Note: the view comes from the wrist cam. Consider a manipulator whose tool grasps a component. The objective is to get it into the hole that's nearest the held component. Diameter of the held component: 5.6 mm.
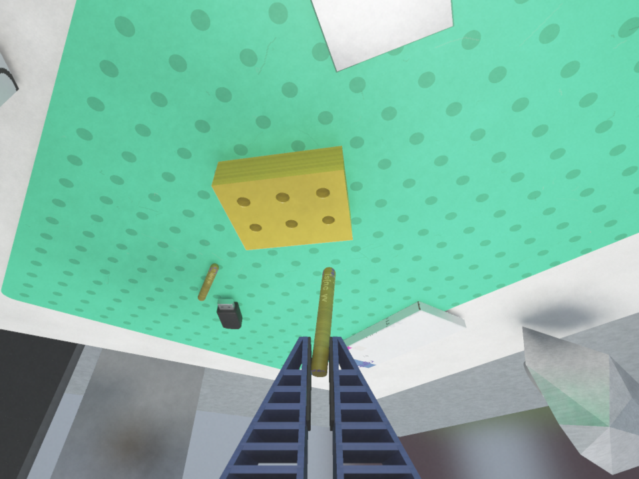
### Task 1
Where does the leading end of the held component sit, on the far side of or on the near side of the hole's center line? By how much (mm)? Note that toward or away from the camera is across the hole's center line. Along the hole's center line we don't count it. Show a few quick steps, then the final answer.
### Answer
Leading end at (329, 268), hole at (328, 220)
Gap along the axis ≈ 28.2 mm
Pushed straight in, it lands at (328, 218)
Its miss has a component of 1.8 px to the near side
Scale that way ≈ 1.42 px/mm
Offset = 1.8 / 1.42 = 1.3 mm
So: 1.3 mm to the near side
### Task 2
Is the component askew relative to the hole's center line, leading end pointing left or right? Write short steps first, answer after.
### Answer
Leading end at (329, 268)
30 mm back along its center line: (323, 331)
If it were straight, that would be at (331, 337)
The difference has a component of 7.7 px left
At about 2.77 px/mm, that's 7.7 / 2.77 = 2.8 mm
Its rear end leans asin(2.8 / 30) = 5° that way, so its leading end points right
So: Right
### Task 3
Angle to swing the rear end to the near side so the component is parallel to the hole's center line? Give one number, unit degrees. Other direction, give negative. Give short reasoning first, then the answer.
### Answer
If it were straight, the component would be seen about 56° from end-on
It's seen about 48° from end-on
Its rear end leans 56 - 48 = 8° to the near side, so its leading end points to the far side
So: -8
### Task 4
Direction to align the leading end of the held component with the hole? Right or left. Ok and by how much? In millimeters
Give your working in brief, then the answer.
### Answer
Leading end at (329, 268), hole at (328, 220)
Gap along the axis ≈ 28.2 mm
Pushed straight in, it lands at (328, 218)
Its miss has a component of 0.3 px right
Scale that way ≈ 2.12 px/mm
Offset = 0.3 / 2.12 = 0.1 mm
So: 0.1 mm left
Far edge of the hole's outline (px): (328, 224)
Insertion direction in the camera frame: [0.00, -0.78, 0.62]
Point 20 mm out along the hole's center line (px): (329, 254)
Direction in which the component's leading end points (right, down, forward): [0.10, -0.69, 0.72]
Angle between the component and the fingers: 10°
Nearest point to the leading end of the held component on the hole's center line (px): (329, 270)
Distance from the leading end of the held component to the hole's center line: 1.3 mm
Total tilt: 10°
